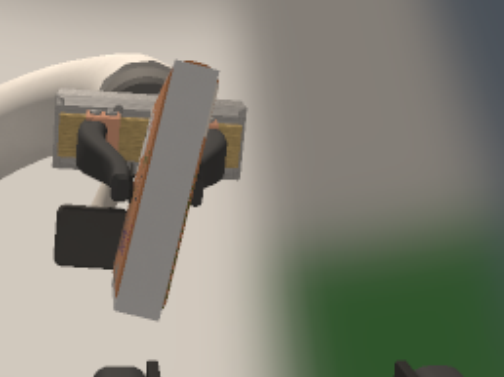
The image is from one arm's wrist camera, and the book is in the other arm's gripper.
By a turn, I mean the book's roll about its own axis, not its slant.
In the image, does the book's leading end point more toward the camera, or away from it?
toward
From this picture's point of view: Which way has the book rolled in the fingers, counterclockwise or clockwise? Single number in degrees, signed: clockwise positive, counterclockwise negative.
+10
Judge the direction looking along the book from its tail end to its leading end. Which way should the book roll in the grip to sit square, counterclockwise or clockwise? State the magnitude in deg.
clockwise, 10°
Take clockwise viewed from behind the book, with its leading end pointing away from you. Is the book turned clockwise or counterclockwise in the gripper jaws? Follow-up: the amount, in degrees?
counterclockwise, 10°
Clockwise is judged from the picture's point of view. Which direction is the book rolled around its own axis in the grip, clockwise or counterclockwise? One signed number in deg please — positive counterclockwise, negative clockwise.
-10
